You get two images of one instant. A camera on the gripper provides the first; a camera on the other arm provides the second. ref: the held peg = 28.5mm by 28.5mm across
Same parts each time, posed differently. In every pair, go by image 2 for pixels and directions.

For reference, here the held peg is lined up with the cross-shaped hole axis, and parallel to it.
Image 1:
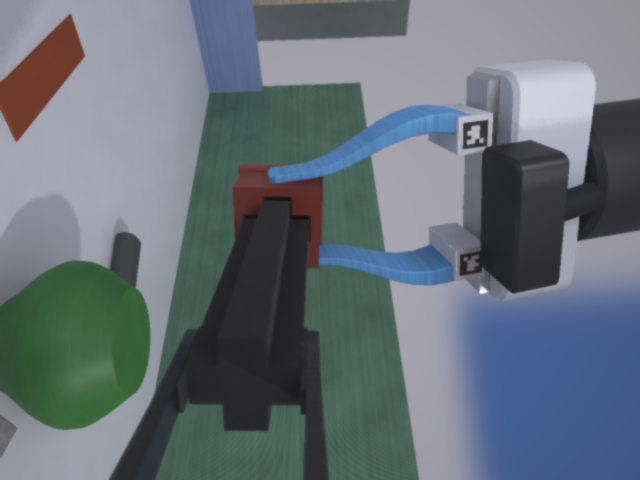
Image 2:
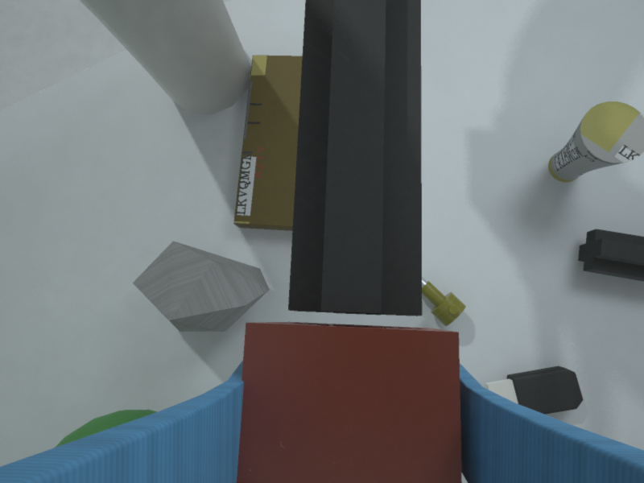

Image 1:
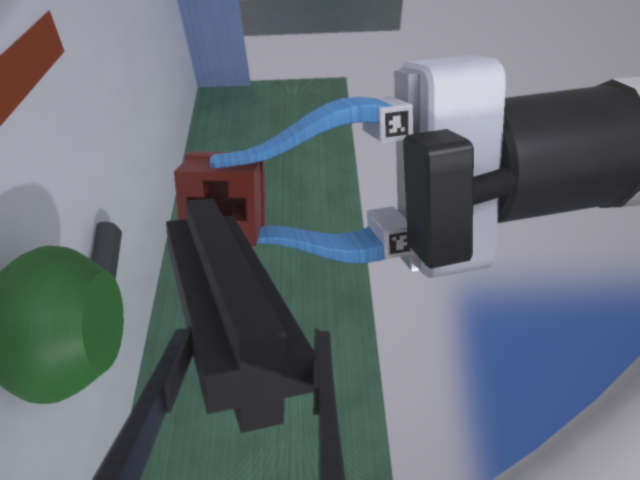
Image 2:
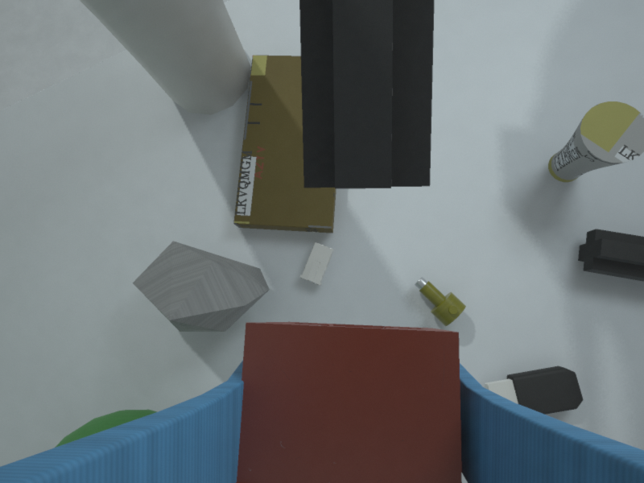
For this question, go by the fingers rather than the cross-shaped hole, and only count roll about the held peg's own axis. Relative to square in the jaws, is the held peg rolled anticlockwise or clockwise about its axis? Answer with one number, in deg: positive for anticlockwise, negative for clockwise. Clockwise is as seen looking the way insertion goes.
-2

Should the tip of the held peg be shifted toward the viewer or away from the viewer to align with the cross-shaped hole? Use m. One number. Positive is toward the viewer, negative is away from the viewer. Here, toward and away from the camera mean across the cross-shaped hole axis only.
+0.0004

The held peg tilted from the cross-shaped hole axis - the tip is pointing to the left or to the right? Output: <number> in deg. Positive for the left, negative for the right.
-2

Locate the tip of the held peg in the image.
[366, 186]

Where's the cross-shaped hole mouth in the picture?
[354, 325]
